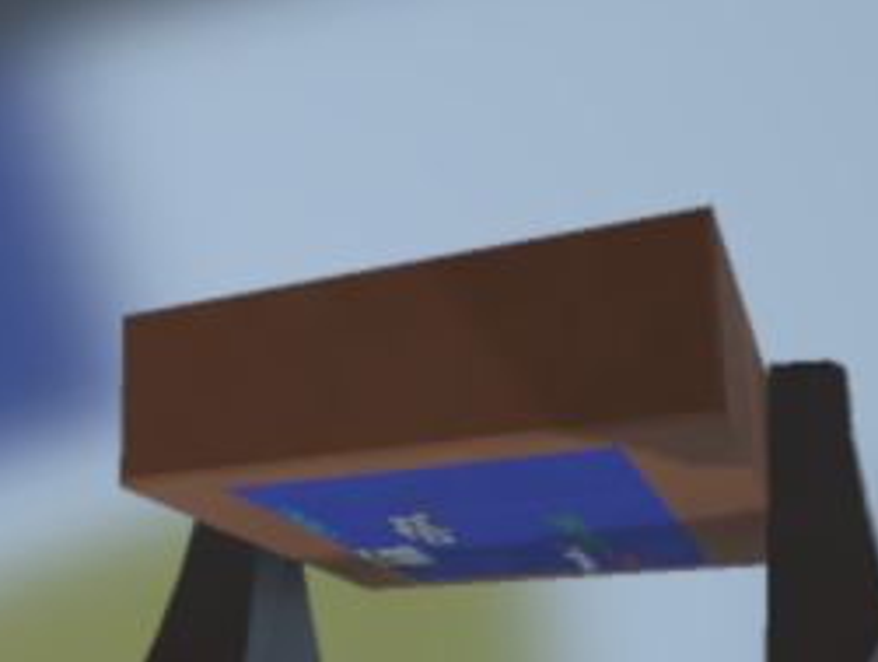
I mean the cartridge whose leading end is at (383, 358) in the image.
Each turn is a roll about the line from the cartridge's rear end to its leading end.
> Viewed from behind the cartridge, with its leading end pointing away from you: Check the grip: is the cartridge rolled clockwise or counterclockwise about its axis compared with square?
Clockwise
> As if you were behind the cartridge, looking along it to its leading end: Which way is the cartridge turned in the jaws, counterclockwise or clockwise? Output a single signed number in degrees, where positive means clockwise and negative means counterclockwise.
5
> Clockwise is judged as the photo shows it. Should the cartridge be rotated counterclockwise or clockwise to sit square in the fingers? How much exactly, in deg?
5 deg clockwise
